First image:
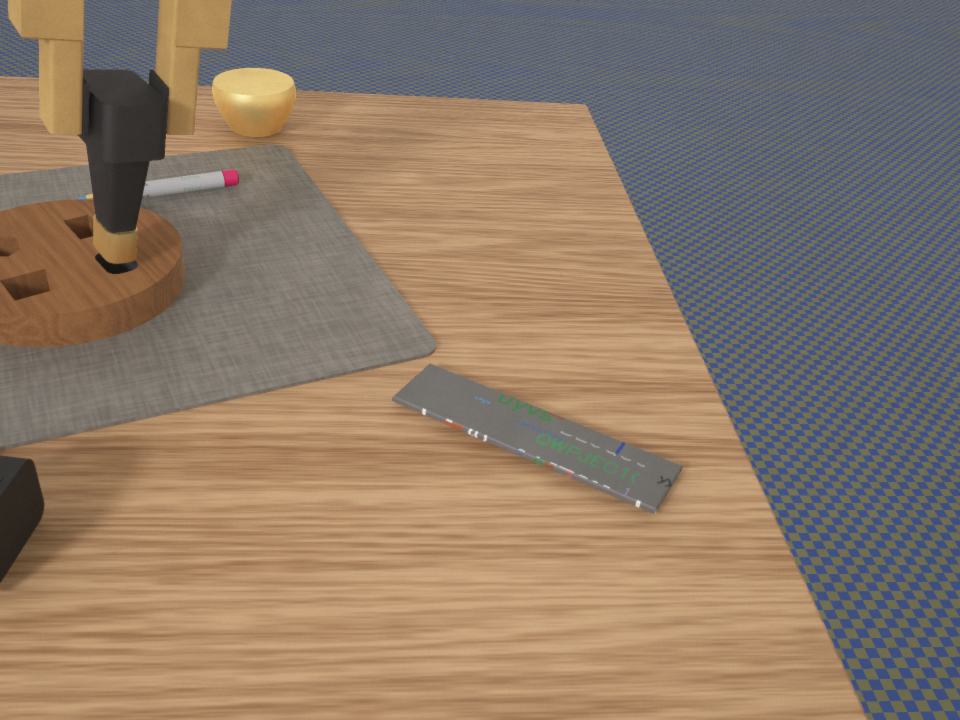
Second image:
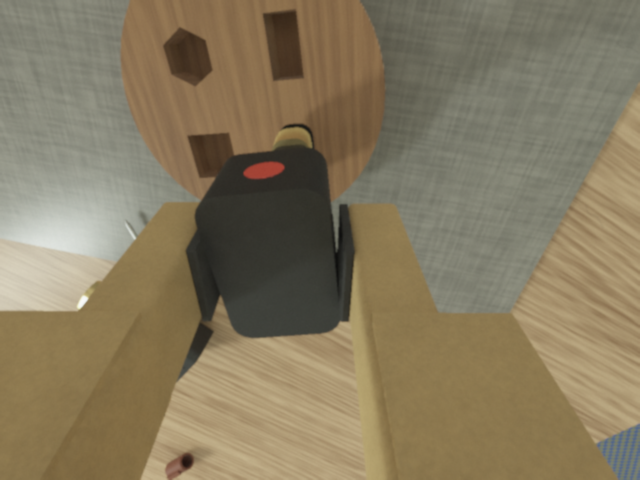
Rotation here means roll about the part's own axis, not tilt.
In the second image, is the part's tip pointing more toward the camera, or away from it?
Away
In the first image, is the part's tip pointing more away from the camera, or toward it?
Away
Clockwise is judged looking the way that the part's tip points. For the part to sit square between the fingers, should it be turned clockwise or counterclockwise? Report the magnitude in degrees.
7° clockwise
